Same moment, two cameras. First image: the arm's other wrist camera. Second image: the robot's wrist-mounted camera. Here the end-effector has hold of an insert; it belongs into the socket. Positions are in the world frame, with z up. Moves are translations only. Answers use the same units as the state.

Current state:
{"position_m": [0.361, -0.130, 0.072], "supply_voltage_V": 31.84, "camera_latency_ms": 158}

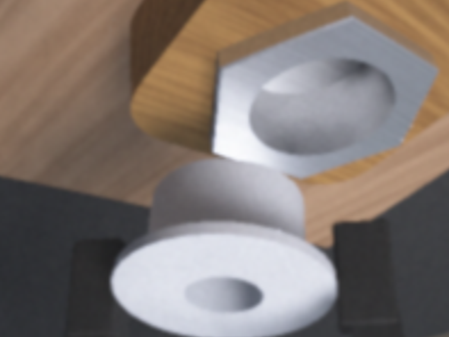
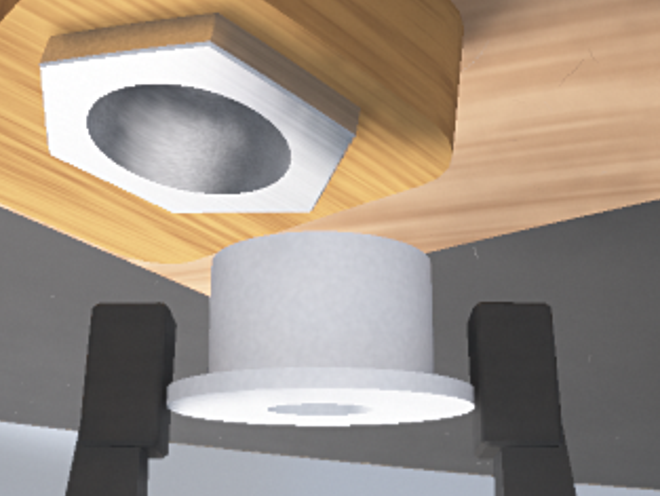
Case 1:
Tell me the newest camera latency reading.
158 ms
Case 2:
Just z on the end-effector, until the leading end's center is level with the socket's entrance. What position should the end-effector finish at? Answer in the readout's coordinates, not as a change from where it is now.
[0.361, -0.130, 0.057]
